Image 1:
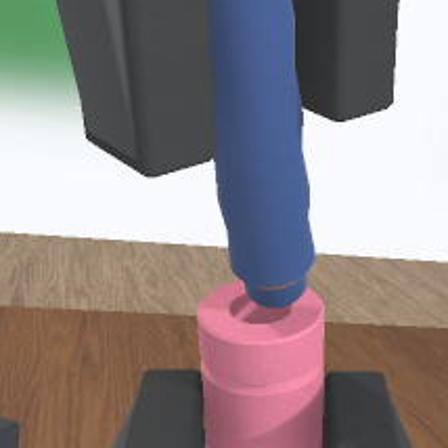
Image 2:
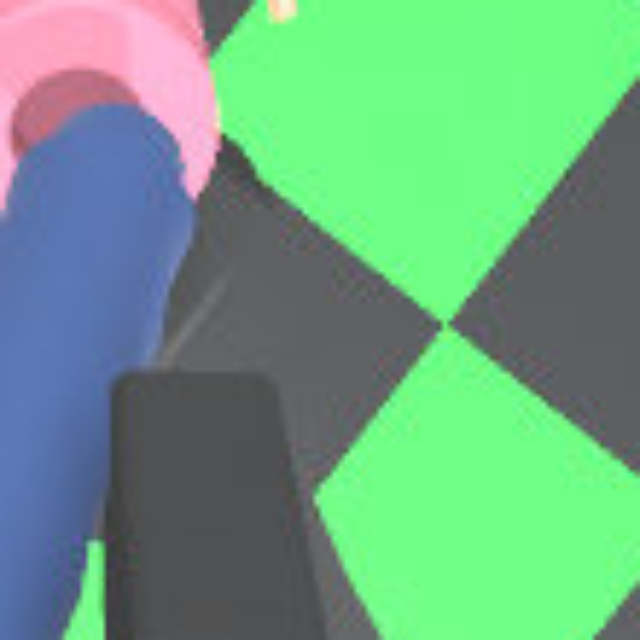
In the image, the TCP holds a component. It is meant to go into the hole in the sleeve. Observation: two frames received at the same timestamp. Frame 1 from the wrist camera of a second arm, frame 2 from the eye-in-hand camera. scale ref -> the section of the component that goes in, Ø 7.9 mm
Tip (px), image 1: (276,286)
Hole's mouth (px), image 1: (260,307)
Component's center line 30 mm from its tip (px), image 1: (248,81)
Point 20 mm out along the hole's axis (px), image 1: (255,158)
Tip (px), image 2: (118,159)
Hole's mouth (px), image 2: (78,133)
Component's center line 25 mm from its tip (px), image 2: (22,423)
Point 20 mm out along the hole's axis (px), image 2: (89,282)
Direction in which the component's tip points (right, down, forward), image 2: [0.24, -0.60, 0.76]
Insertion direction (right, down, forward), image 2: [0.01, -0.47, 0.88]
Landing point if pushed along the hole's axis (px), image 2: (116,142)
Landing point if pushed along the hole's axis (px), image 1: (276,303)

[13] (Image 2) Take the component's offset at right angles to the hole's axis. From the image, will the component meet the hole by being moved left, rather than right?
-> Yes

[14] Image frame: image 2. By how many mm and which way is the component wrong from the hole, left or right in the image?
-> 2.2 mm right

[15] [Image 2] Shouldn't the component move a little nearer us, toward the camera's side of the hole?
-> Yes

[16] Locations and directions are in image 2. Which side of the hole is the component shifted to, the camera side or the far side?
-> The far side, 0.8 mm.

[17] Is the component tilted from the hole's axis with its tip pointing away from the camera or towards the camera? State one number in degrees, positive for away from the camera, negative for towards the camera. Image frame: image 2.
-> -8

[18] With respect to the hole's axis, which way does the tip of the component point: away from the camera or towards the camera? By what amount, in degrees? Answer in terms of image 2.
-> Towards, 8°

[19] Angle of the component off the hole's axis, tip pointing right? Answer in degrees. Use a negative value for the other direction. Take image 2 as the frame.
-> 14

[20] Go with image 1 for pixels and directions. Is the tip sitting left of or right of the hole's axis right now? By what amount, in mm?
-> Right, 2.1 mm
